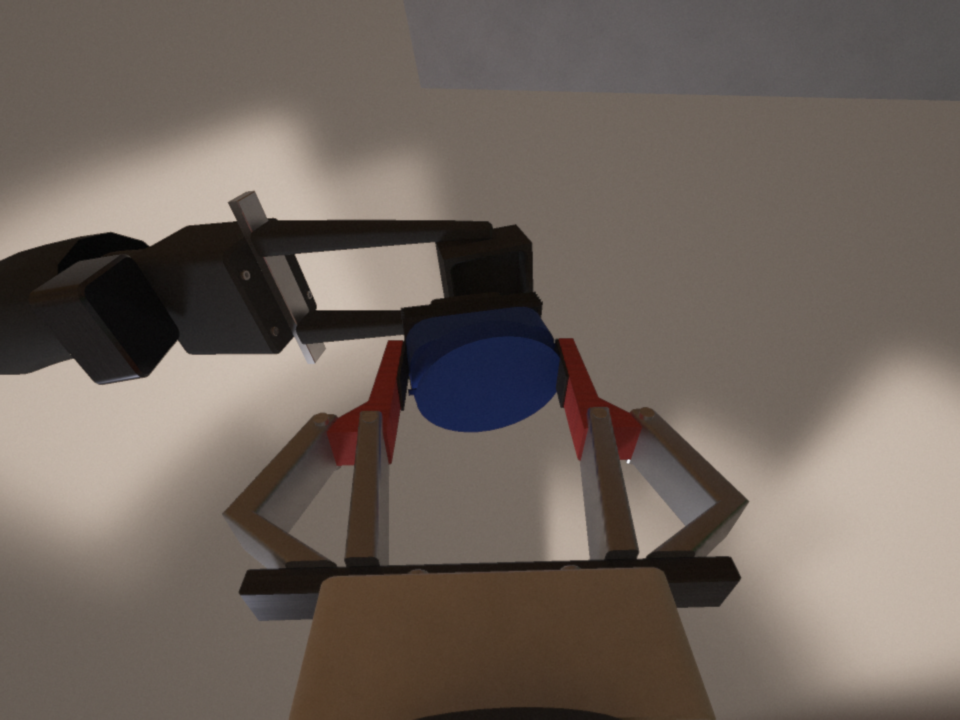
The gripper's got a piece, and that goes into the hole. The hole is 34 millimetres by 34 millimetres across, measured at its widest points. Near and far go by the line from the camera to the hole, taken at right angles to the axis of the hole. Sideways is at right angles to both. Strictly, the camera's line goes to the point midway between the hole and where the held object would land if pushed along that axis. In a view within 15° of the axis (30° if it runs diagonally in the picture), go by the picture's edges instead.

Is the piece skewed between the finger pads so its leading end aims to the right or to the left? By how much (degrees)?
Left, 12.2°

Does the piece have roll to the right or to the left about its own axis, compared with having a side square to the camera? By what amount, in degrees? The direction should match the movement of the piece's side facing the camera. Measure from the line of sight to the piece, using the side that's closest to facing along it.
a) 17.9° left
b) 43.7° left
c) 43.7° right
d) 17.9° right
d

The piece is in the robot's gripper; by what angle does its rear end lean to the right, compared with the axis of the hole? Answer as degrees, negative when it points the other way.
0.0

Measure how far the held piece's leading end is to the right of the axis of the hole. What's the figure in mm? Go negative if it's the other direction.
-17.6

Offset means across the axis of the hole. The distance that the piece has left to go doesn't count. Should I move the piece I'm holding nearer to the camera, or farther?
I should move it nearer.

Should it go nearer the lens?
Yes

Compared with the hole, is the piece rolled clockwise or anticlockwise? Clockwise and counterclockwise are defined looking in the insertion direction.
Clockwise

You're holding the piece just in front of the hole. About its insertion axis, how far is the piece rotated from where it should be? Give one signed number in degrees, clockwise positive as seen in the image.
+5.5°

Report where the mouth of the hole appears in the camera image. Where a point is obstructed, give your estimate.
[492, 291]

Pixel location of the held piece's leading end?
[465, 323]

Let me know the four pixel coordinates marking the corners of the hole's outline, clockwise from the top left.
[451, 265], [525, 250], [527, 314], [460, 329]

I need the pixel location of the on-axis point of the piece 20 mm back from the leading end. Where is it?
[475, 348]

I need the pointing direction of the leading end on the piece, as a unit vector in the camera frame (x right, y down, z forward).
[-0.24, -0.58, 0.78]

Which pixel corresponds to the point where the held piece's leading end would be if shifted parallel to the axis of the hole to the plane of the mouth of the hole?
[462, 315]

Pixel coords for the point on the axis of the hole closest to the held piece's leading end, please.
[496, 299]

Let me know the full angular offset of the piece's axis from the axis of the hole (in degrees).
0.0°
